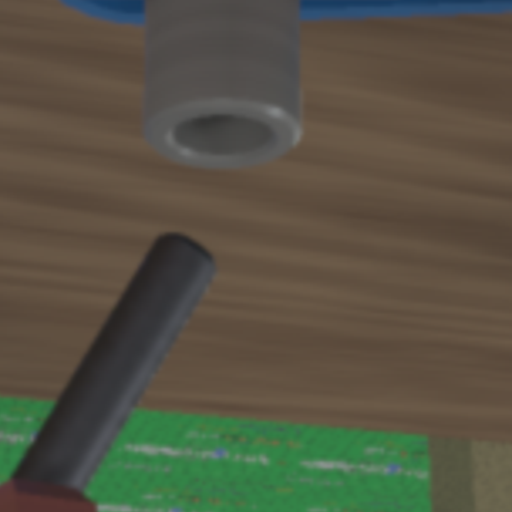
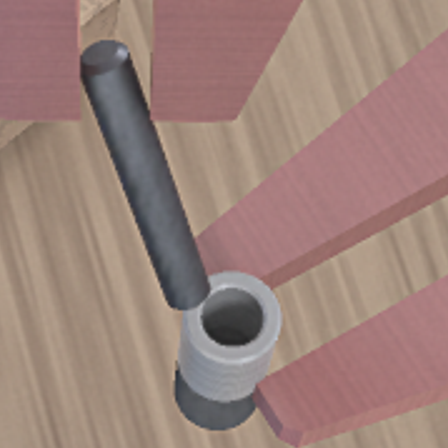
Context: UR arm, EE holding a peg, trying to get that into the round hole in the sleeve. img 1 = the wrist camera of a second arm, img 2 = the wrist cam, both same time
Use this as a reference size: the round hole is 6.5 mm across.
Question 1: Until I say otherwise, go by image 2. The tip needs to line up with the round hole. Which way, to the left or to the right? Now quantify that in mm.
Right, 5 mm
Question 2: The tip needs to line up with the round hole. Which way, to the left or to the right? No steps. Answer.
Right
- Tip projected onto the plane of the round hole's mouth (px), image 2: [187, 319]
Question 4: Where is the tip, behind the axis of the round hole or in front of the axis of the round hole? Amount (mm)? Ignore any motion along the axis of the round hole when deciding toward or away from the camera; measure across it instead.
In front, 1 mm
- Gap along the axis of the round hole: 6 mm
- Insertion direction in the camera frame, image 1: [0.00, -0.98, 0.19]
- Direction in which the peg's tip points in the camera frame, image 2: [0.30, 0.59, 0.75]
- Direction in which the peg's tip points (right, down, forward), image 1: [0.51, -0.85, 0.11]
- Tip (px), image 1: [192, 246]
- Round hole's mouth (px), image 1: [222, 139]
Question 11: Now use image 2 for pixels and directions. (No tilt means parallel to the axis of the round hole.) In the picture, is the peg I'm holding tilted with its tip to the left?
No
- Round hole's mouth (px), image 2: [232, 316]
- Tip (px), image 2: [189, 297]
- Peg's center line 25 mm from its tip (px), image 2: [112, 87]
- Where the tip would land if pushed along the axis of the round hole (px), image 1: [192, 166]
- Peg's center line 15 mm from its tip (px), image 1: [75, 437]
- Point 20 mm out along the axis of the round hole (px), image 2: [250, 229]
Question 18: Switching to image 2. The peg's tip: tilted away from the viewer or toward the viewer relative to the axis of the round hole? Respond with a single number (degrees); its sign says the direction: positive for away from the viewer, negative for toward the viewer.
-22
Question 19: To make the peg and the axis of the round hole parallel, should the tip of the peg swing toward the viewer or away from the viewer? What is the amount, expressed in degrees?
Away, 22 degrees
